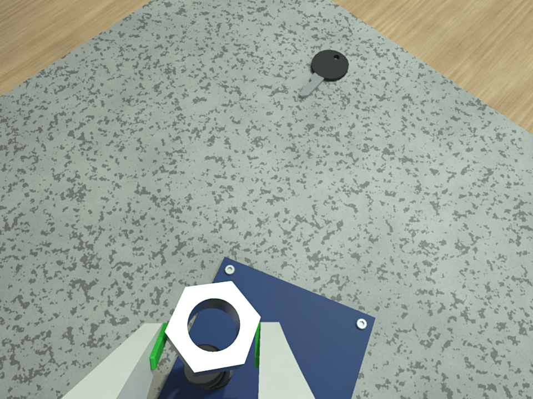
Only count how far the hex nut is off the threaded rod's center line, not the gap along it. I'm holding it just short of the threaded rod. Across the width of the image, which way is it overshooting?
To the right.
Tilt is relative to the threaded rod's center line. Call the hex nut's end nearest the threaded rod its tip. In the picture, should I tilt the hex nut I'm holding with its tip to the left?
No
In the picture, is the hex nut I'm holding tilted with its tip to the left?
Yes
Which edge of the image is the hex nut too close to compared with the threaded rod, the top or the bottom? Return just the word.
top
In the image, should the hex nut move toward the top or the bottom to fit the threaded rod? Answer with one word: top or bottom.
bottom
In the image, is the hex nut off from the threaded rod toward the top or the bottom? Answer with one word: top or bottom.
top
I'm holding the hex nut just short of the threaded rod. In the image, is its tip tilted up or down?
Down
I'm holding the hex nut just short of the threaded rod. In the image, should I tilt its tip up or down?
Up
